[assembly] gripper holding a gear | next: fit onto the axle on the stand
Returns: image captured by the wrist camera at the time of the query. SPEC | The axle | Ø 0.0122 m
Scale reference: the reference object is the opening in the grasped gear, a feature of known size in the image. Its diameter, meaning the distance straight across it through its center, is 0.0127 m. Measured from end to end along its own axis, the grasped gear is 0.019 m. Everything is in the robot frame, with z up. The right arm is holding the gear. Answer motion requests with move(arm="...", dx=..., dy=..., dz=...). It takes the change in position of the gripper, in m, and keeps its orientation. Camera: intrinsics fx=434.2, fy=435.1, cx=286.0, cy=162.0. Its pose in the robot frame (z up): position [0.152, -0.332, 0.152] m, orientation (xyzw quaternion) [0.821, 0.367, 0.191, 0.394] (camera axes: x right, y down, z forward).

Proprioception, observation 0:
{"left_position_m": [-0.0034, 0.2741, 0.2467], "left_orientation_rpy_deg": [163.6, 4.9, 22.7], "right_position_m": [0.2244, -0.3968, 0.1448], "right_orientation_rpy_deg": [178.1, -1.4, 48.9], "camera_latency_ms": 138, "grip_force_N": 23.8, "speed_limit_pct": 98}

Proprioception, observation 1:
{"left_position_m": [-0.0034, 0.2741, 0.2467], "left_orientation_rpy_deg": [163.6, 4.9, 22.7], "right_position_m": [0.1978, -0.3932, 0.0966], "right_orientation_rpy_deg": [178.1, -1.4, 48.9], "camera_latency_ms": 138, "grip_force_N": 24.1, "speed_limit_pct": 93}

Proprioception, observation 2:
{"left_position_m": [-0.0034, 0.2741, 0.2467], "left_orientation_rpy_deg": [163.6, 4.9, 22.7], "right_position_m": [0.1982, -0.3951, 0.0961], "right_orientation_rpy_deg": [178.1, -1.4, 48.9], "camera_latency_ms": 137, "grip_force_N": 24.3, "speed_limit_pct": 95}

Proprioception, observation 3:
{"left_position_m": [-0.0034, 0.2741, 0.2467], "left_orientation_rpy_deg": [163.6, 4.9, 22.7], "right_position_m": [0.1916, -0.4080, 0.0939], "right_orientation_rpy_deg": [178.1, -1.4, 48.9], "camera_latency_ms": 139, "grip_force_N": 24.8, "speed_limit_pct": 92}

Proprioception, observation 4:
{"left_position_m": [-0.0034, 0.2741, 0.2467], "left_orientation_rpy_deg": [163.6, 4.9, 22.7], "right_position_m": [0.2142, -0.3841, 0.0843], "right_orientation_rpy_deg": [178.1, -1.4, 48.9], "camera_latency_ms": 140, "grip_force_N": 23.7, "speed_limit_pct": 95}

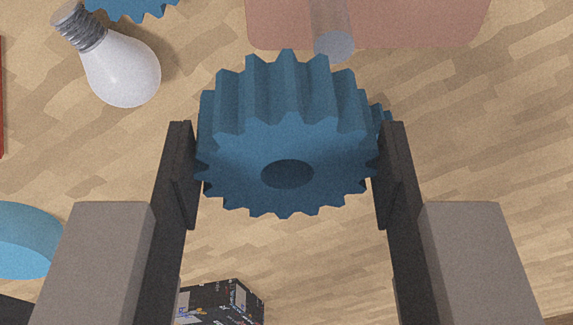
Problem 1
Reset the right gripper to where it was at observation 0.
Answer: move(arm="right", dx=0.0102, dy=-0.0127, dz=0.0605)
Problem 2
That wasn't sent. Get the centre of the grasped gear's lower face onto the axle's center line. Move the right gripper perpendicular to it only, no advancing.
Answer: move(arm="right", dx=0.0094, dy=0.0124, dz=0.0000)
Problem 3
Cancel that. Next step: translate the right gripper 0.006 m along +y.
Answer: move(arm="right", dx=0.0000, dy=0.0060, dz=0.0000)
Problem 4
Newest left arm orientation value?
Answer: [163.6, 4.9, 22.7]
